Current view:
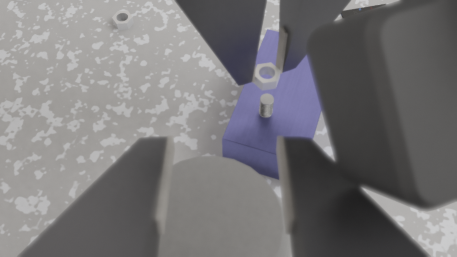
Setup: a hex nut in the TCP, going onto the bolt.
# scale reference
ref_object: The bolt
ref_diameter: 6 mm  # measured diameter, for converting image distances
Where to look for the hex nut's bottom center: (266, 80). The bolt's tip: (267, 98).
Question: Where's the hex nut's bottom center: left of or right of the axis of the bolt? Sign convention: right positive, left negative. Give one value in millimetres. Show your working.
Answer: Bottom at (266, 80), bolt at (267, 98)
Gap along the axis ≈ 8.6 mm
Pushed straight on, it lands at (264, 93)
Its miss has a component of 2.8 px left
Scale that way ≈ 2.4 px/mm
Offset = 2.8 / 2.4 = 1.2 mm
Final answer: -1.2
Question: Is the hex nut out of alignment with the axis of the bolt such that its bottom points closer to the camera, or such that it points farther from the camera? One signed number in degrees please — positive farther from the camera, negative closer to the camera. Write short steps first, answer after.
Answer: If it were straight, the hex nut would be seen about 38° from end-on
It's seen about 38° from end-on
Its back end leans 38 - 38 = 0°
Final answer: 0
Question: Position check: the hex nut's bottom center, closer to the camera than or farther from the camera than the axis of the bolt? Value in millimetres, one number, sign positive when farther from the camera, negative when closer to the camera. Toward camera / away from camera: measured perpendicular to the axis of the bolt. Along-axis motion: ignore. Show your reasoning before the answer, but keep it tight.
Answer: Bottom at (266, 80), bolt at (267, 98)
Gap along the axis ≈ 8.6 mm
Pushed straight on, it lands at (264, 93)
Its miss has a component of 5.1 px farther from the camera
Scale that way ≈ 1.93 px/mm
Offset = 5.1 / 1.93 = 2.6 mm
Final answer: +2.6
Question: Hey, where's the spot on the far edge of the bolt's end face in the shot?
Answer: (267, 93)
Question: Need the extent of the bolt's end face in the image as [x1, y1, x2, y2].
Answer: [260, 93, 274, 104]
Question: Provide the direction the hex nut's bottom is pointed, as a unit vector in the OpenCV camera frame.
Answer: [0.00, 0.54, 0.84]
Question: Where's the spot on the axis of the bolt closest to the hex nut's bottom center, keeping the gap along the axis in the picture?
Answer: (268, 86)
